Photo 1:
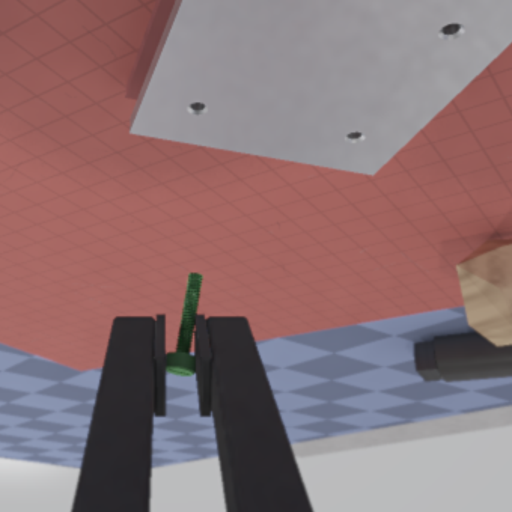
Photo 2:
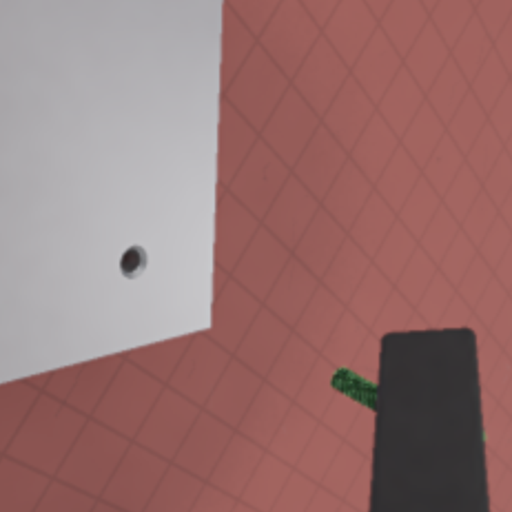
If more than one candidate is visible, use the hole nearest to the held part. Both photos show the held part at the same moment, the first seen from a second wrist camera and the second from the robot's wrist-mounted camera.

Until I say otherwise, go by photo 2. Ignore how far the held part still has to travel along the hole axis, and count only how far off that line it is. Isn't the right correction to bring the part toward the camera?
No
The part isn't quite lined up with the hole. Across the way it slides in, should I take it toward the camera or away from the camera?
away
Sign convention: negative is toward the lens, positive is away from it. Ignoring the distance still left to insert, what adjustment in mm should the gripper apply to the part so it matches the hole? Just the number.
4.6
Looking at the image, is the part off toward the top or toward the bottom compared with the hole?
It's off toward the bottom of the image.
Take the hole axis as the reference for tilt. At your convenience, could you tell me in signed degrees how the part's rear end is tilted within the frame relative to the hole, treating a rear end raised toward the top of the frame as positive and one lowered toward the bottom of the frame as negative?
-6°
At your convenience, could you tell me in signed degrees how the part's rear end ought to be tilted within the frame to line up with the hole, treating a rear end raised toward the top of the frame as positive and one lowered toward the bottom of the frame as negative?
+6°
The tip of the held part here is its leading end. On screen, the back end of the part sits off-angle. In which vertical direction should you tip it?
Up
